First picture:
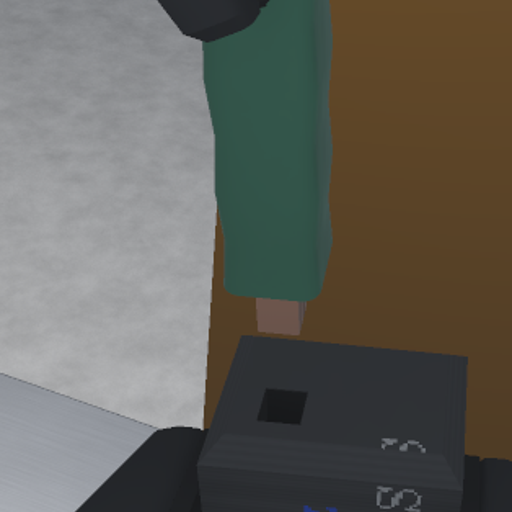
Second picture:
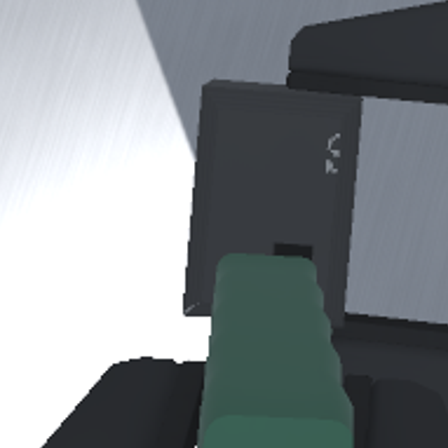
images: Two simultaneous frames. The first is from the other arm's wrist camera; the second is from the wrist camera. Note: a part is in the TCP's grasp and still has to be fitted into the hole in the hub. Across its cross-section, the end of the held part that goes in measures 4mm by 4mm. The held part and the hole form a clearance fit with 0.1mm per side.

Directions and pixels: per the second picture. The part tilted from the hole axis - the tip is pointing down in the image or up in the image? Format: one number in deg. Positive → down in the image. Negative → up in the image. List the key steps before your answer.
Tip at (263, 283)
30 mm back along its center line: (268, 364)
If it were straight, that would be at (242, 363)
The difference has a component of 1.9 px down in the image
At about 12.55 px/mm, that's 1.9 / 12.55 = 0.2 mm
Its tail end leans asin(0.2 / 30) = 0° that way
Answer: 0

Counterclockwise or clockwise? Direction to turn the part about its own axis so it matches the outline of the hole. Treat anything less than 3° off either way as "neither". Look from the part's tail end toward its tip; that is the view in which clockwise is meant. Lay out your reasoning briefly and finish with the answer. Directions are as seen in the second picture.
Across its tip, its midline runs from (244, 281) to (282, 284)
Matched to the hole, that would run from (244, 281) to (282, 284)
So it's rolled about 0°
Answer: neither

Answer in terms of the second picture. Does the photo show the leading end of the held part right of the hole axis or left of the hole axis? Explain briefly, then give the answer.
Tip at (263, 283), hole at (291, 263)
Gap along the axis ≈ 9.3 mm
Pushed straight in, it lands at (268, 265)
Its miss has a component of 23.5 px left
Scale that way ≈ 9.07 px/mm
Offset = 23.5 / 9.07 = 2.6 mm
Answer: Left

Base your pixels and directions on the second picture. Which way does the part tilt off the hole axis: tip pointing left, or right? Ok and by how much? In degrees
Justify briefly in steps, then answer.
Tip at (263, 283)
30 mm back along its center line: (268, 364)
If it were straight, that would be at (242, 363)
The difference has a component of 25.7 px right
At about 12.56 px/mm, that's 25.7 / 12.56 = 2.0 mm
Its tail end leans asin(2.0 / 30) = 4° that way, so its tip points left
Answer: Left, 4°
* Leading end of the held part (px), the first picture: (282, 319)
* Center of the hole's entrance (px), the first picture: (282, 406)
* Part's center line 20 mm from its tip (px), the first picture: (274, 152)
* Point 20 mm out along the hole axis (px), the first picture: (278, 249)
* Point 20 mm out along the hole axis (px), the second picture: (284, 305)
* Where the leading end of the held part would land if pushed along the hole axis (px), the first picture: (284, 386)

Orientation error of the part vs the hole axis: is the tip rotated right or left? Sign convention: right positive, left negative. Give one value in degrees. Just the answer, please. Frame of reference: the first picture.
1
